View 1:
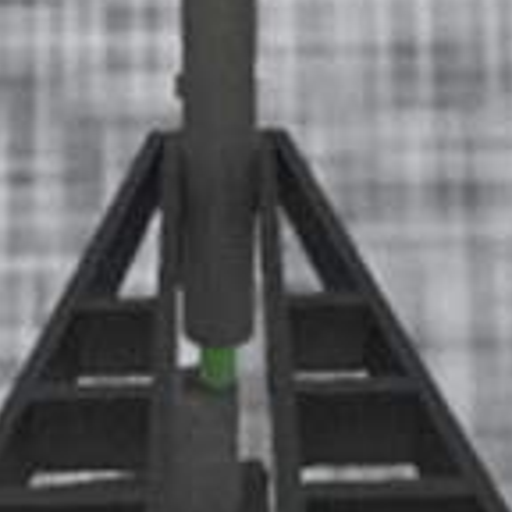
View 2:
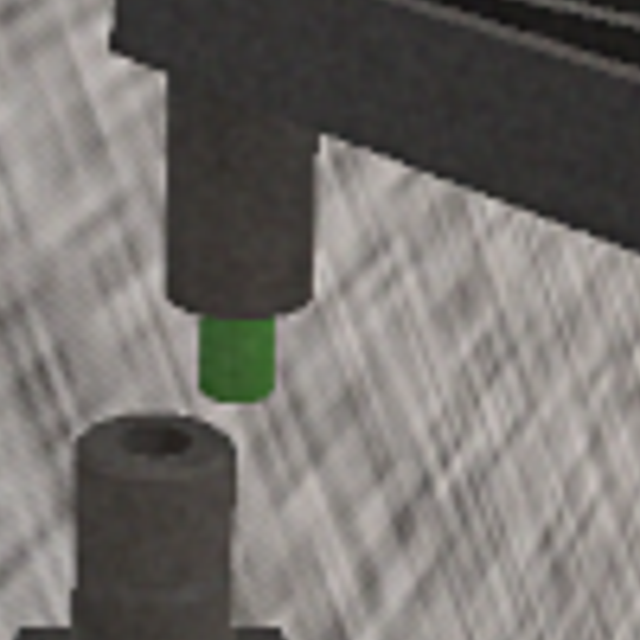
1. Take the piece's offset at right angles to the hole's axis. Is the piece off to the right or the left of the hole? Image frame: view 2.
It's off to the right.
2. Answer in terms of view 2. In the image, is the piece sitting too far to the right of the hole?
Yes
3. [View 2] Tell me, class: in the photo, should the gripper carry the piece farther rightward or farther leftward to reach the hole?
It should carry it farther leftward.
